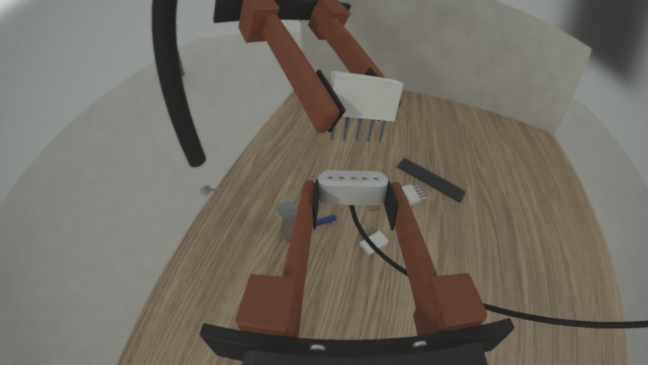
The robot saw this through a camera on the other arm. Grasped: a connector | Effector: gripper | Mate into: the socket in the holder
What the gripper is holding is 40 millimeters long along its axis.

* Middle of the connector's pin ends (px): (356, 139)
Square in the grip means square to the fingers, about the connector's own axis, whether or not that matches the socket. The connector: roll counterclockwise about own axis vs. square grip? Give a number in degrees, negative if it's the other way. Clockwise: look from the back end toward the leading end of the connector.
-24.0
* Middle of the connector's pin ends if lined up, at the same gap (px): (355, 138)
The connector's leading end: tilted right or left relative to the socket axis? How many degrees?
7.9° left
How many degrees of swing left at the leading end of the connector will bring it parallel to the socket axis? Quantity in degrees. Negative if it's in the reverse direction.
-7.9
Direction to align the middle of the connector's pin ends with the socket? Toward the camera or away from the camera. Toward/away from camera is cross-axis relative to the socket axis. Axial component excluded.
Away
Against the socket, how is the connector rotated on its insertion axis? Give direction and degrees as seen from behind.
Anticlockwise 14.0°
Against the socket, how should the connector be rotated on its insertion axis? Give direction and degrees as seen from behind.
Clockwise 14.0°
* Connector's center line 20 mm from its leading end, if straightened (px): (357, 109)
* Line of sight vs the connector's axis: 67.6°
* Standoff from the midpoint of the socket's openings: 29.6 mm
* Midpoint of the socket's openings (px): (353, 177)
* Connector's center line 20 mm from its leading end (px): (362, 109)
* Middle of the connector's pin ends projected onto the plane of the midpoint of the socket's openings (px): (353, 179)
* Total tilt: 7.9°
